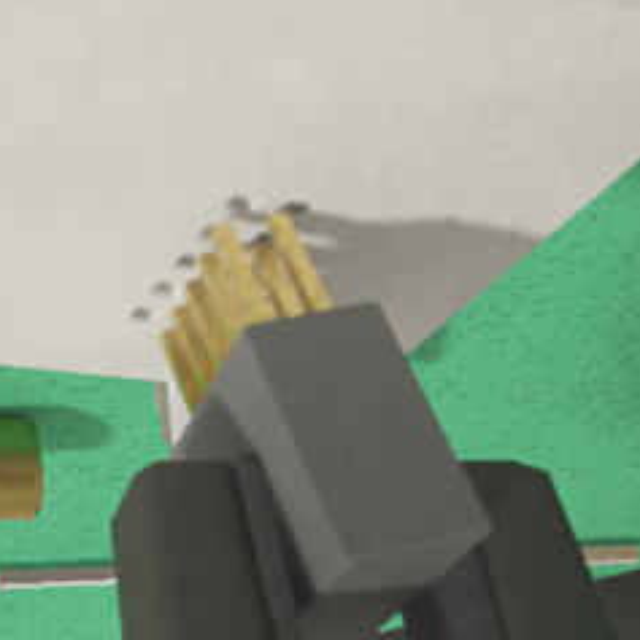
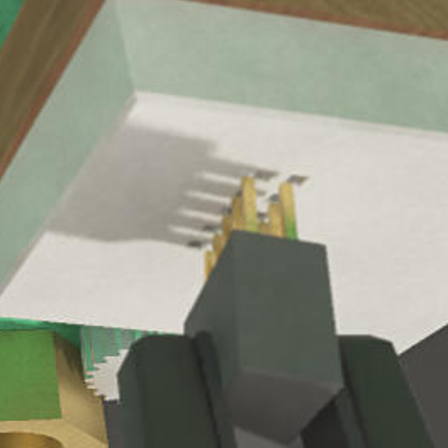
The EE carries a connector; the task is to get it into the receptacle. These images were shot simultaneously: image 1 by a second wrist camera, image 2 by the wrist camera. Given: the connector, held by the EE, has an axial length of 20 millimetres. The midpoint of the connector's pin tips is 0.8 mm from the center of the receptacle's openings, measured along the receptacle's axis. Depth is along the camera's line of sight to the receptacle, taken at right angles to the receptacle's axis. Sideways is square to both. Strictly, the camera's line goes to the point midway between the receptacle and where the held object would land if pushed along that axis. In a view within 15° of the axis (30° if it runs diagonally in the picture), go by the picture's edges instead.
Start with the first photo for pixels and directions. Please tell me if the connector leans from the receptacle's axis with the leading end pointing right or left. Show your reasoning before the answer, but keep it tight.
Leading end at (218, 278)
20 mm back along its center line: (359, 597)
If it were straight, that would be at (292, 600)
The difference has a component of 67.0 px right
At about 19.08 px/mm, that's 67.0 / 19.08 = 3.5 mm
Its tail end leans asin(3.5 / 20) = 10° that way, so its leading end points left
Answer: left
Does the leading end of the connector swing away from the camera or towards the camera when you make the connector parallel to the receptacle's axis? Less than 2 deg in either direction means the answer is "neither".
away
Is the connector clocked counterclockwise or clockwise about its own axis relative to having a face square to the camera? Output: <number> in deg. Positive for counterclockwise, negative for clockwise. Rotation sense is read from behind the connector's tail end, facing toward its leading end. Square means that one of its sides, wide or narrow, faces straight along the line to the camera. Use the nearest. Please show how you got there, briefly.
Across its leading end, its midline runs from (184, 284) to (252, 272)
Square to the camera, that would run from (183, 291) to (253, 265)
So it's rolled about 24° clockwise
Answer: -24
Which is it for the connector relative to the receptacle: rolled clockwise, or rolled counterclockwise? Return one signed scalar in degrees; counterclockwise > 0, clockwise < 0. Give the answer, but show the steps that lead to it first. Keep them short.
Across its leading end, its midline runs from (184, 284) to (252, 272)
Matched to the receptacle, that would run from (186, 281) to (249, 276)
So it's rolled about 12° counterclockwise
Answer: +12
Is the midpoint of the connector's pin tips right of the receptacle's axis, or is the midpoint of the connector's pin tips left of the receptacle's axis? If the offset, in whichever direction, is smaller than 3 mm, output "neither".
neither
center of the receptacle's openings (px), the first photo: (216, 266)
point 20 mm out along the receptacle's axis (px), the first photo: (289, 584)
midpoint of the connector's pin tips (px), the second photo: (245, 221)
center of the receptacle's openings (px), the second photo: (243, 214)
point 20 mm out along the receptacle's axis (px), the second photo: (298, 415)
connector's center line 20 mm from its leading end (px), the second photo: (256, 417)
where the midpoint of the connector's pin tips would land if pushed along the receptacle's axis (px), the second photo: (243, 214)
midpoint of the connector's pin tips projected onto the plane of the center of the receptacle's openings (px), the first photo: (215, 267)
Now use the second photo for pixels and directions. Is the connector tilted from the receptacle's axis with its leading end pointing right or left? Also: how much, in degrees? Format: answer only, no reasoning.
right, 10 deg
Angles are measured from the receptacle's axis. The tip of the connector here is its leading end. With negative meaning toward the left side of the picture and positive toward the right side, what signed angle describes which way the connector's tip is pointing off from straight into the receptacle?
+10°
